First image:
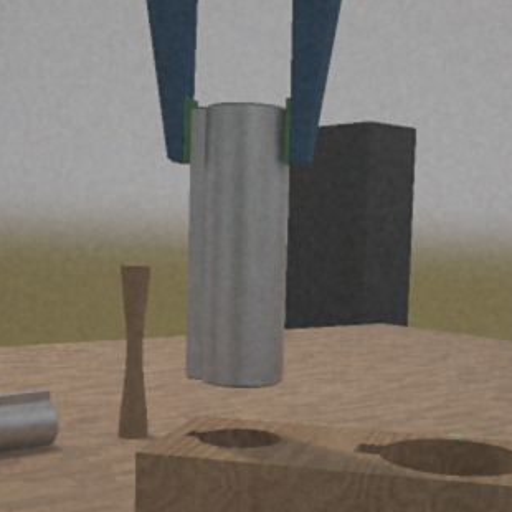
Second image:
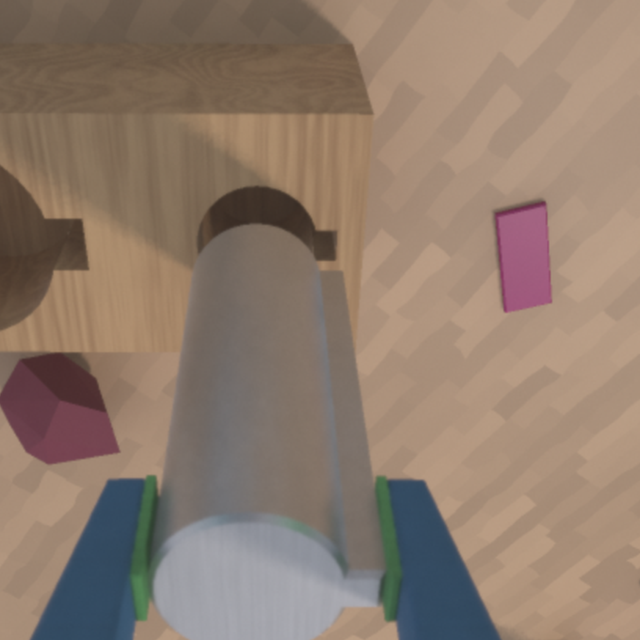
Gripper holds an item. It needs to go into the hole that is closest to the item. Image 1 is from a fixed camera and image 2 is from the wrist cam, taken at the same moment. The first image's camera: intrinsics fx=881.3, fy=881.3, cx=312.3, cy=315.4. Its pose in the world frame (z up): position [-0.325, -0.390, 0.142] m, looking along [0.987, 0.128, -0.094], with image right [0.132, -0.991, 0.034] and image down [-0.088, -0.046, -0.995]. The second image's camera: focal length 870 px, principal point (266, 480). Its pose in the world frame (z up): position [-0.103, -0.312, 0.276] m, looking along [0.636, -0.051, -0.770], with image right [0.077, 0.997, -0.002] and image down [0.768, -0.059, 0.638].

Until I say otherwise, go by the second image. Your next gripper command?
It's lined up and straight, so slide it straight in.
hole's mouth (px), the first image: (239, 437)
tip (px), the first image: (241, 381)
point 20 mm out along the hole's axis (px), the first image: (241, 385)
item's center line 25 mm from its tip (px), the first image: (243, 314)
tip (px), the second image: (256, 284)
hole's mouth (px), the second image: (257, 245)
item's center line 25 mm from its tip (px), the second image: (255, 338)
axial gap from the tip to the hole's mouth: 21.4 mm
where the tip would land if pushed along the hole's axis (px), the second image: (257, 245)
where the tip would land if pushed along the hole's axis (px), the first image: (239, 437)
